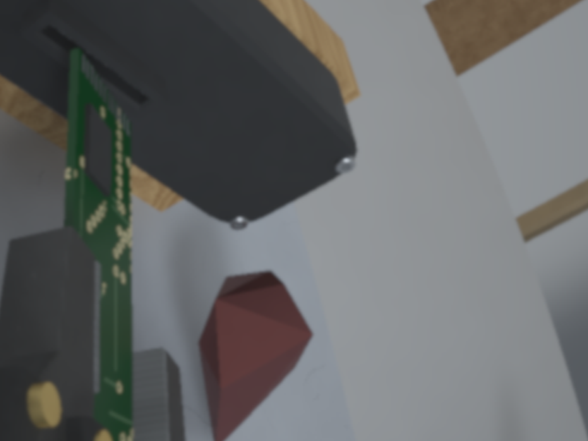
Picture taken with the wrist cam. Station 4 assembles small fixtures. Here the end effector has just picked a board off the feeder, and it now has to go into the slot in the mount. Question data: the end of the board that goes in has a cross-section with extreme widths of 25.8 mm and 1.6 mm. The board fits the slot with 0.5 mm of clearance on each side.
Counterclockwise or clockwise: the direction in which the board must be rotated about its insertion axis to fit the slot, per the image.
counterclockwise

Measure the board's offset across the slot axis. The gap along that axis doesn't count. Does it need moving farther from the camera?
No.

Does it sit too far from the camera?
Yes.

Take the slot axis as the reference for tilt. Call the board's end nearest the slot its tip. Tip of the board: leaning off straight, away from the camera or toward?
Toward

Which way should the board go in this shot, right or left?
It should go left.

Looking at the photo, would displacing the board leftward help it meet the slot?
Yes
